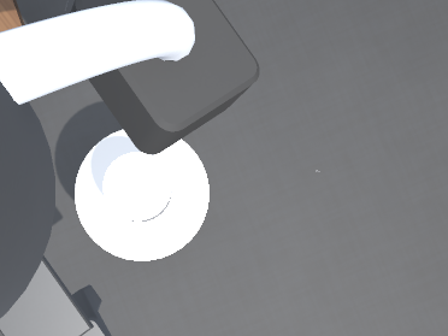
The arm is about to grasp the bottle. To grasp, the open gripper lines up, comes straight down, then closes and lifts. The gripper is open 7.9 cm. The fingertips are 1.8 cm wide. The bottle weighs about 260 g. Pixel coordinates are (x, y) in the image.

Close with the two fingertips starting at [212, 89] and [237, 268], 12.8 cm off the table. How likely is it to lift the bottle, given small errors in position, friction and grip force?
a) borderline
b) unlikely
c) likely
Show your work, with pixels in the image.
Way in: clear.
Between the pads: nothing. They close 1.4 cm to the side of it.
Answer: b
